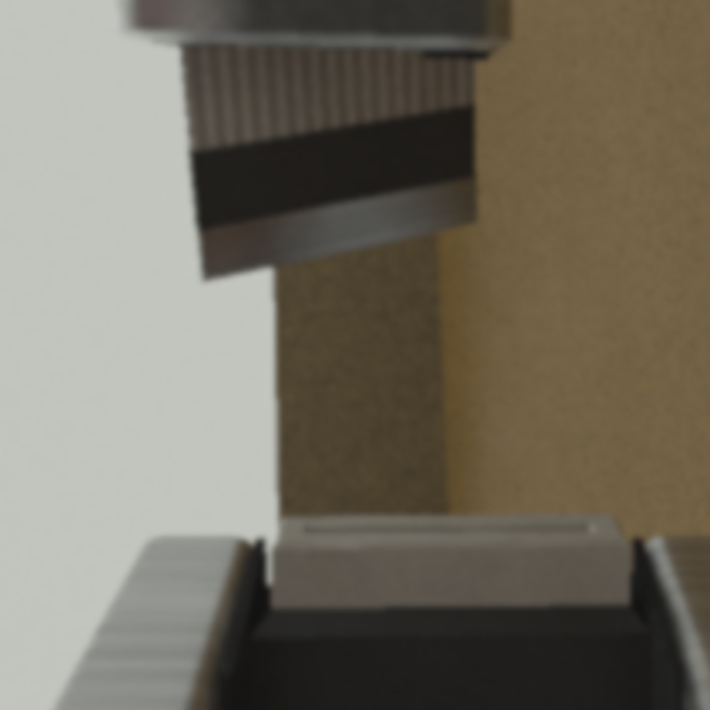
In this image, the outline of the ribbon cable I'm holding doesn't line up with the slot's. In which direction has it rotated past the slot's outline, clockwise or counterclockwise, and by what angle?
Counterclockwise, 24.4°.
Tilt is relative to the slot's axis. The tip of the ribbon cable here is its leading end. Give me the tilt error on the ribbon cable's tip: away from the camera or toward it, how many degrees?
Away from the camera, 18.8°
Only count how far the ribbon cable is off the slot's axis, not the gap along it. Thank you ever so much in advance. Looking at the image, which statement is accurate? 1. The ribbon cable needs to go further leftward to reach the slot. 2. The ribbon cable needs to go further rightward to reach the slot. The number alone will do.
2
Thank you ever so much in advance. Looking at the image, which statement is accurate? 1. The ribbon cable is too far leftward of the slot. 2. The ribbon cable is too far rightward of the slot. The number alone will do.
1
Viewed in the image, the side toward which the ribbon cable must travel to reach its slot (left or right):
Right
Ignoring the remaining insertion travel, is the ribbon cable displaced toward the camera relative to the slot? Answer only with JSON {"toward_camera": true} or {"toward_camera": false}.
{"toward_camera": true}
